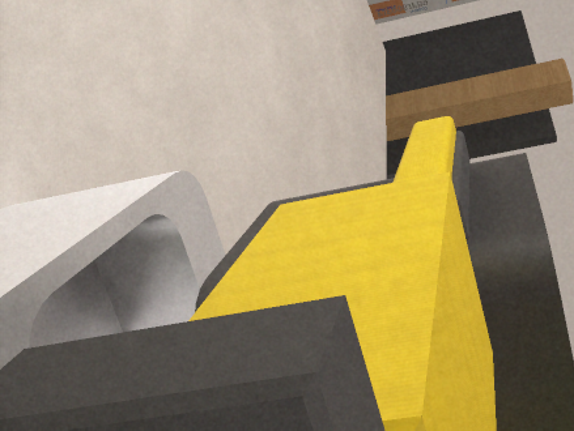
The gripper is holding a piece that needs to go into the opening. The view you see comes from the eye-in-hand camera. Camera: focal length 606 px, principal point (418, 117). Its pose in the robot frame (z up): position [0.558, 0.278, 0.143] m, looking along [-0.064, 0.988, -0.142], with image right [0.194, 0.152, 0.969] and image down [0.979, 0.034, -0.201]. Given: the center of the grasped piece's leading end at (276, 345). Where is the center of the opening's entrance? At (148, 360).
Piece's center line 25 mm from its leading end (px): (387, 328)
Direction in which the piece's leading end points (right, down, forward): [-0.97, 0.20, 0.14]
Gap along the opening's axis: 30.9 mm
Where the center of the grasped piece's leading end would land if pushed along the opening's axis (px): (148, 366)
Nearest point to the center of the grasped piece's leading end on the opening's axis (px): (276, 339)
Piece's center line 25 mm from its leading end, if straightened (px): (387, 328)
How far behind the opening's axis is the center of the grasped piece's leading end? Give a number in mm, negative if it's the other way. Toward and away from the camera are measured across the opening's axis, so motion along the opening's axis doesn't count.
-0.2
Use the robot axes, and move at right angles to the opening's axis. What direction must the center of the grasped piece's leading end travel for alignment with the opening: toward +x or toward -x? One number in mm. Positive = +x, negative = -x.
-1.1
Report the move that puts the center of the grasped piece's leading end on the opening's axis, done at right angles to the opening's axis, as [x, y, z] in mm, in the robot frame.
[-1.1, 0.5, 0.0]
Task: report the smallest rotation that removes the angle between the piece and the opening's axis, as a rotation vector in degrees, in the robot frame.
[0, 0, 0]
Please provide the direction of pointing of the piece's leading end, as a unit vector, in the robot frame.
[0.00, 0.00, -1.00]
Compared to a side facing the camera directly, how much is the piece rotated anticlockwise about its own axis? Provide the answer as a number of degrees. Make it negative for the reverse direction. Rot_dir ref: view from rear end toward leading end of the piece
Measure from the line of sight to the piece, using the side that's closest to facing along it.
+32
